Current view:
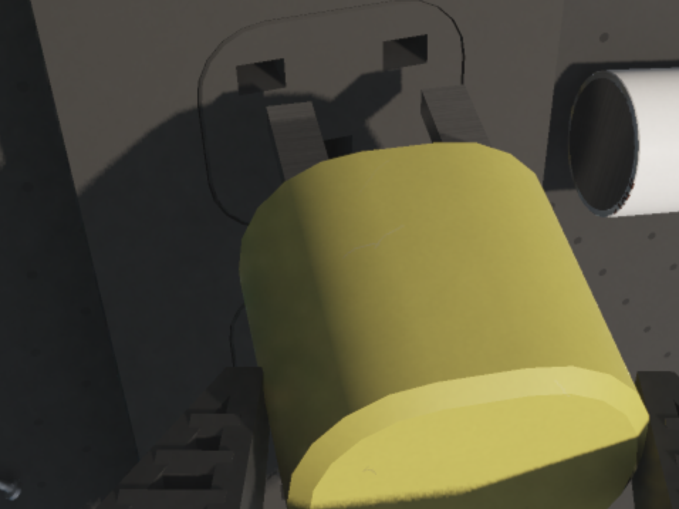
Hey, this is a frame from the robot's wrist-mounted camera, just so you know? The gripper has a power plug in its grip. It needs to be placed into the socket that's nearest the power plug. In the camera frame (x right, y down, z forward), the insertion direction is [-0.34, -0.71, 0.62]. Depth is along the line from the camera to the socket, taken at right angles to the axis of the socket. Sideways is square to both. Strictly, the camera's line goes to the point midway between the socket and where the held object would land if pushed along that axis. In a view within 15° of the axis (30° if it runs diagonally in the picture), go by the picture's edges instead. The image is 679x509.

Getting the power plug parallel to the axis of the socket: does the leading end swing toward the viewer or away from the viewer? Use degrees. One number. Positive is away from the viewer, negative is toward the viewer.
0
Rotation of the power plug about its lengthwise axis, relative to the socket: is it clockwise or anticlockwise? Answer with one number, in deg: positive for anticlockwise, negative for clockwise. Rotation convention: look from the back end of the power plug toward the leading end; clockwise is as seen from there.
0
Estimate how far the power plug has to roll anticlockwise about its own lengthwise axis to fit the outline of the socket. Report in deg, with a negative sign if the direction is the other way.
0
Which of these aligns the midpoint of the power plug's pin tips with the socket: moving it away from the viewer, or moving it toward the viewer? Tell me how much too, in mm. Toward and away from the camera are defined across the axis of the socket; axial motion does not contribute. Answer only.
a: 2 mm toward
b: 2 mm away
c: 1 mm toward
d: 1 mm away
c
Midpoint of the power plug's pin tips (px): (366, 160)
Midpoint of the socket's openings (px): (336, 120)
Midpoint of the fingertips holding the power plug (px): (449, 398)
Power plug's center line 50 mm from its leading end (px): (449, 412)
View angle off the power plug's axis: 39 degrees
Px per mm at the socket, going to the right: 6.6
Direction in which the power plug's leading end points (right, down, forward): [-0.23, -0.76, 0.61]
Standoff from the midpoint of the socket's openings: 11 mm
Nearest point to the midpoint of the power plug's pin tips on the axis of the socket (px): (357, 159)
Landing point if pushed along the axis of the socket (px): (344, 120)
